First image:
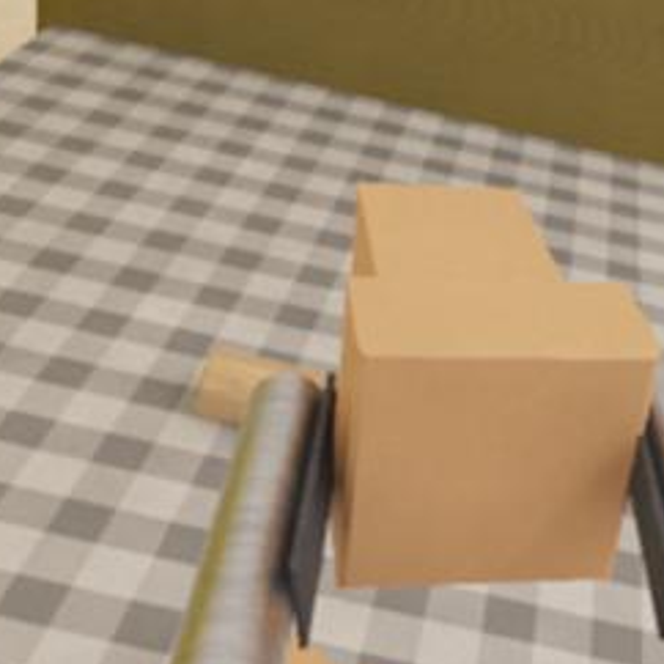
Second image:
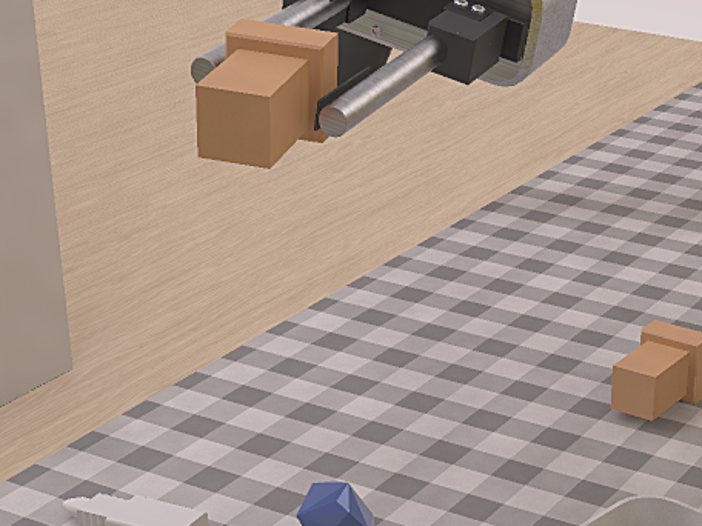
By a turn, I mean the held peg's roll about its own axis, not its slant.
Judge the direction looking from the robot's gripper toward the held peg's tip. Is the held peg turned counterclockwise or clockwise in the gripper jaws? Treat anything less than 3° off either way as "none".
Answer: clockwise
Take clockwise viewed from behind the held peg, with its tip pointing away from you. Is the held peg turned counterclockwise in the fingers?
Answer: no
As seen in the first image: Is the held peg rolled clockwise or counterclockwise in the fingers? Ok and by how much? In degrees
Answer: clockwise, 8.0°
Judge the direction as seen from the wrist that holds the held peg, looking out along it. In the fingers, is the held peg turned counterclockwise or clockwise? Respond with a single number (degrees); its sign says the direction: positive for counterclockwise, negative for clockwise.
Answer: -8.0
